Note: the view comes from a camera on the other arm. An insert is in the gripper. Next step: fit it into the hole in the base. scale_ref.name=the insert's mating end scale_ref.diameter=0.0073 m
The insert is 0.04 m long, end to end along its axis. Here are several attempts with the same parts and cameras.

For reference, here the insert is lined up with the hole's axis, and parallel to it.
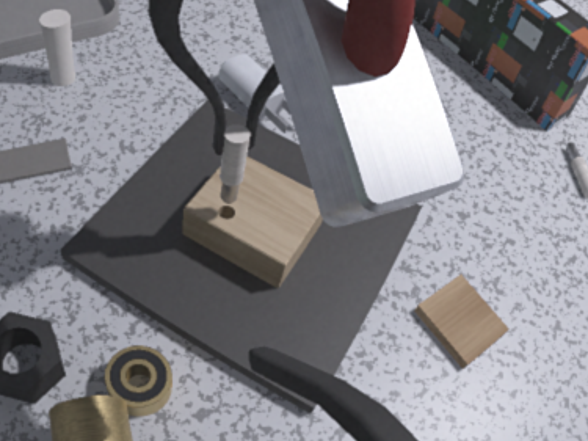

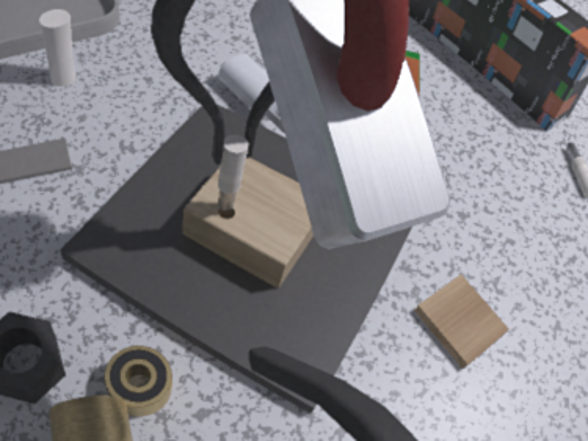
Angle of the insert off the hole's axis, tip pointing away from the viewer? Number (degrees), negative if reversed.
0
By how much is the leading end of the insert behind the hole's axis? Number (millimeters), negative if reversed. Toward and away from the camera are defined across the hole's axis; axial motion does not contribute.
2.2
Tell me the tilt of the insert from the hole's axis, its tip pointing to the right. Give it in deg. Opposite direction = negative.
-1
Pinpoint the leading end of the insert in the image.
(225, 206)
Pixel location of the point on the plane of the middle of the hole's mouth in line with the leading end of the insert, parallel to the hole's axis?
(225, 208)

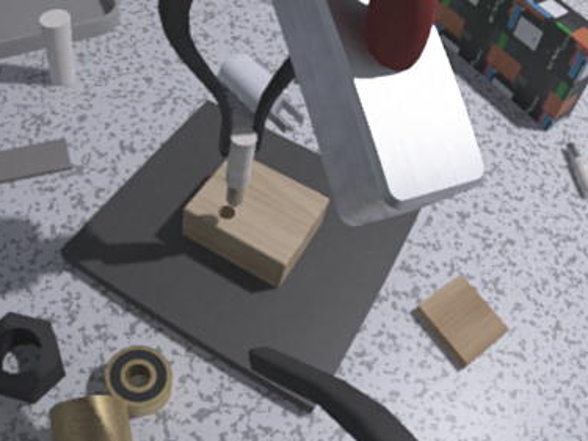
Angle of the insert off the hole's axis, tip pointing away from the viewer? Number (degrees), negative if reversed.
0
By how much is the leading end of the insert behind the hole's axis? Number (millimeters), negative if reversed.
-3.1
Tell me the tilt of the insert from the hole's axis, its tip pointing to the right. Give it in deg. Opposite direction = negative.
0
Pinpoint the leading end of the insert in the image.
(233, 202)
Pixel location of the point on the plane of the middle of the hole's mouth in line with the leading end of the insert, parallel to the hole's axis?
(231, 218)

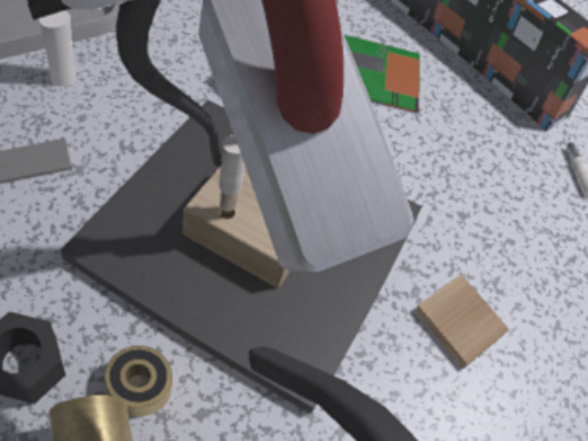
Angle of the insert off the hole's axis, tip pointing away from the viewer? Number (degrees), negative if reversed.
0
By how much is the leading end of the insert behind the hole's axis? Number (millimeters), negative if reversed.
0.0
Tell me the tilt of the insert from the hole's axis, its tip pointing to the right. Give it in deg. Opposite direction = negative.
0
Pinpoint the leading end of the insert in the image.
(227, 206)
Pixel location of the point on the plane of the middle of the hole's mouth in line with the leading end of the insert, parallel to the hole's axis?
(226, 212)

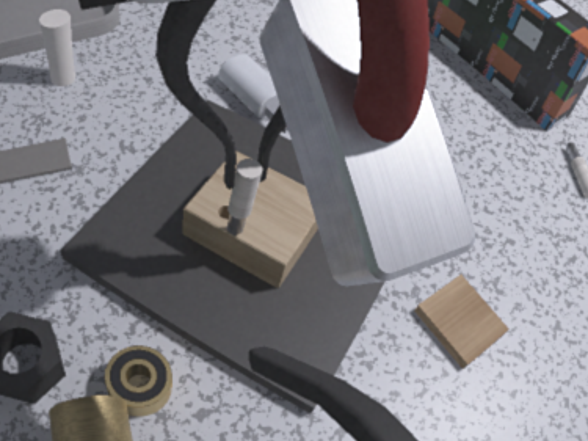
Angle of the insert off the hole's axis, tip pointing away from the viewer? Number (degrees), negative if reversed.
-1
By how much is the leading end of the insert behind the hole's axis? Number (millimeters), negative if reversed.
-10.1
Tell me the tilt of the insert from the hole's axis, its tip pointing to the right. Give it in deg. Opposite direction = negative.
-3
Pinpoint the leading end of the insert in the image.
(234, 230)
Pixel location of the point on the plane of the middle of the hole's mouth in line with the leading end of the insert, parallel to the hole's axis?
(234, 232)

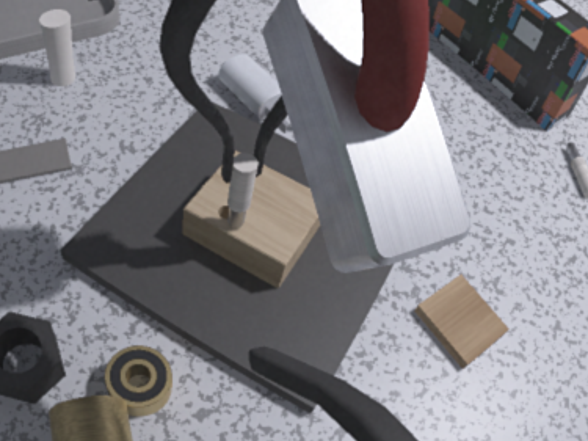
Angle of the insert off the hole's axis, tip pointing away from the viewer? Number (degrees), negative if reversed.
0
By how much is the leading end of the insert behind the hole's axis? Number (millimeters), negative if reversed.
-5.5
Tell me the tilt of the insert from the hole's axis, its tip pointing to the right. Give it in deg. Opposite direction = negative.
0
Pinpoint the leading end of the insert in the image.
(235, 223)
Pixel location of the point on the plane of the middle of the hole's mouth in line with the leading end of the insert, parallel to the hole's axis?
(235, 223)

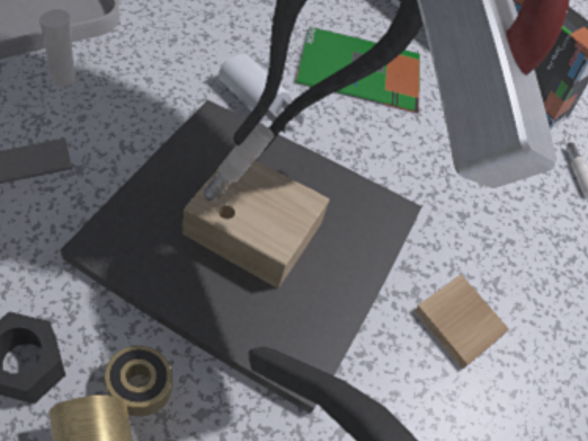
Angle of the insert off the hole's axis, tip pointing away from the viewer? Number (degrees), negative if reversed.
-17
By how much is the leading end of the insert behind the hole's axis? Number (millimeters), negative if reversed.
0.8
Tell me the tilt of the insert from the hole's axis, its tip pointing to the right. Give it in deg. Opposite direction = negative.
-28
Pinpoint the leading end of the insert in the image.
(209, 197)
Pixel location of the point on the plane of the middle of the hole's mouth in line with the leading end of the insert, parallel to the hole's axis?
(208, 208)
